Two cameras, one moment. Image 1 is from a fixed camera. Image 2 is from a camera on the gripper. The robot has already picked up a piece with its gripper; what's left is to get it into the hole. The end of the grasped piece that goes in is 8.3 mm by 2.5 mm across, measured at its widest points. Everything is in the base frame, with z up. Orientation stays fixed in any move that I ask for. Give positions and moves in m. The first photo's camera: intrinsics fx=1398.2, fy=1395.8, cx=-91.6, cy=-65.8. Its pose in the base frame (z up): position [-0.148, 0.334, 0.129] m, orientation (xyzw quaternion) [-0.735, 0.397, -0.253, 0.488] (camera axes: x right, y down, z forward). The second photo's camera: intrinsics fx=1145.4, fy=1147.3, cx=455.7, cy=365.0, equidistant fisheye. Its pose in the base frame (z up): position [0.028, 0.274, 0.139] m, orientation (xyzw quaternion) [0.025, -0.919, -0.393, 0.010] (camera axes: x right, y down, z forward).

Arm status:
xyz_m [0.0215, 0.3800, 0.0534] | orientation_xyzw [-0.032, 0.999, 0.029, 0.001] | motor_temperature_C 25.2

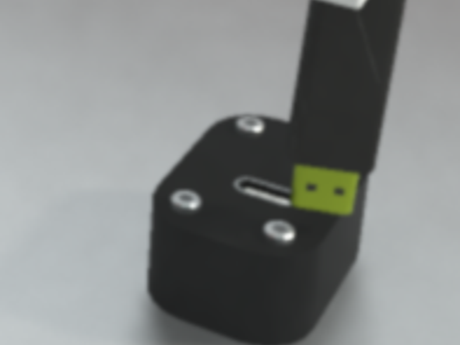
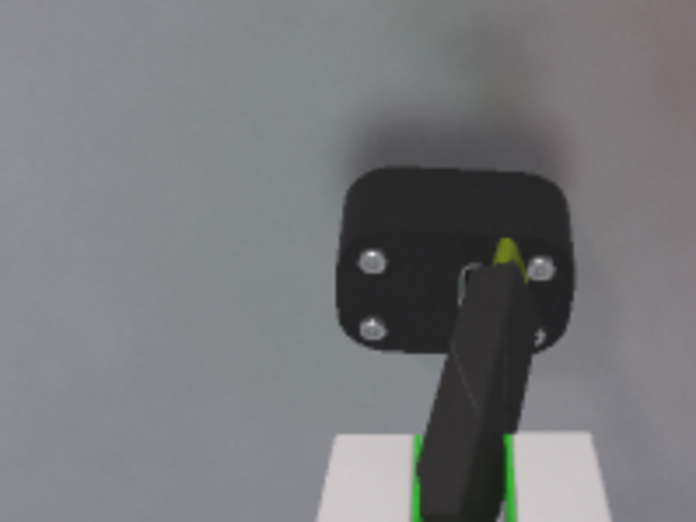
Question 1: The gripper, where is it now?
[0.0215, 0.3800, 0.0534]
